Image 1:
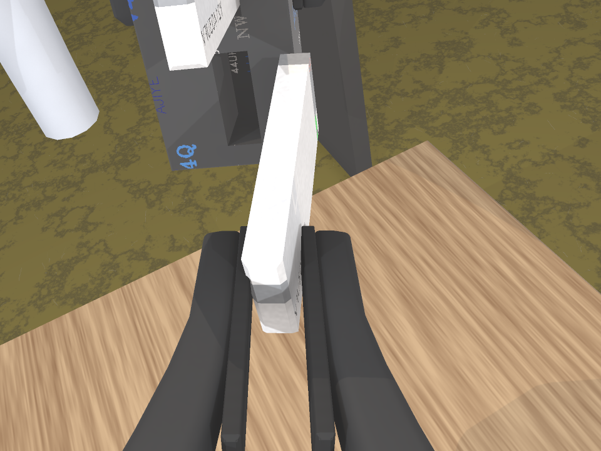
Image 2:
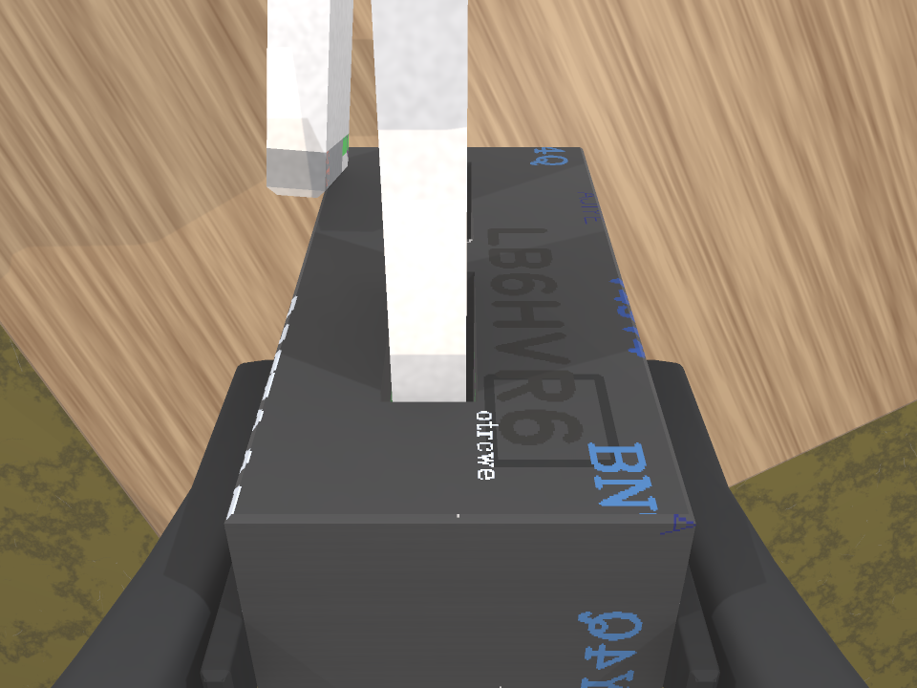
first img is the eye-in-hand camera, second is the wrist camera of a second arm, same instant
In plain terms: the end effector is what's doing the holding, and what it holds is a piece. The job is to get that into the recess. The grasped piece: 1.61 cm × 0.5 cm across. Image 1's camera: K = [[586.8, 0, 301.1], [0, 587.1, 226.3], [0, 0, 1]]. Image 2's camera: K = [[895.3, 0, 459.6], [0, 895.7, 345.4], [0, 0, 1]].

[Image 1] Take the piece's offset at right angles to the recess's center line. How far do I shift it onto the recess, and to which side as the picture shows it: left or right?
10.7 mm to the left

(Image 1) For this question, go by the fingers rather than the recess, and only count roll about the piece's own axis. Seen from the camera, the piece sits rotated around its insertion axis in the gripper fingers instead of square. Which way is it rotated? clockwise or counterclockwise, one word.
counterclockwise

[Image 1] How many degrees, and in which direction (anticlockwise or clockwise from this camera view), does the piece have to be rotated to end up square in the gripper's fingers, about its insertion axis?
8°, clockwise

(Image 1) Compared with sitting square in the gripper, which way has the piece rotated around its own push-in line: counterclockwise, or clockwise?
It has rotated counterclockwise, by 8 degrees.

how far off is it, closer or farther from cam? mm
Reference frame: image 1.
closer, 5.5 mm

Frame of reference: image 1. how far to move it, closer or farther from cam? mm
farther, 5.5 mm

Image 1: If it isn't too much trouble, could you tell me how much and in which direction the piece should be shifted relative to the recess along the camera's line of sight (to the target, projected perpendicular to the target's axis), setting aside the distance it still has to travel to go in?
5.5 mm away from the camera

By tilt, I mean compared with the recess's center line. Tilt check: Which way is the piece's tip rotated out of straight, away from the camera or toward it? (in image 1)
The tip is rotated 16° toward the camera.

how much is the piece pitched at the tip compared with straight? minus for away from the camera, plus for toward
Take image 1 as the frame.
+16°
